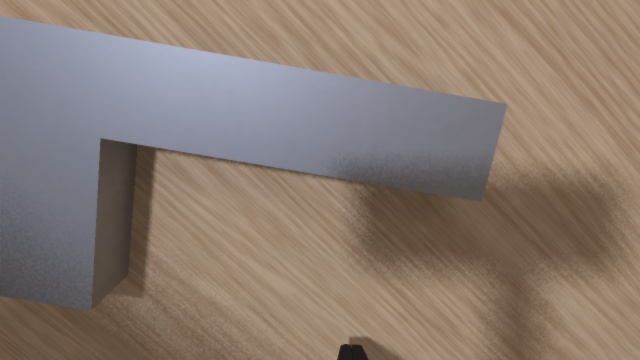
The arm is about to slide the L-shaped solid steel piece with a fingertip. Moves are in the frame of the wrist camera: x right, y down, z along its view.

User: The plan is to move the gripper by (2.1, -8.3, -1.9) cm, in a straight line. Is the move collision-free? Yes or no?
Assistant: No

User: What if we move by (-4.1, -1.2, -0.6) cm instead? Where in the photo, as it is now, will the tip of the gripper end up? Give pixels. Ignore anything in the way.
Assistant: (232, 322)

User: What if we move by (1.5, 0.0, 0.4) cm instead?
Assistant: (392, 347)
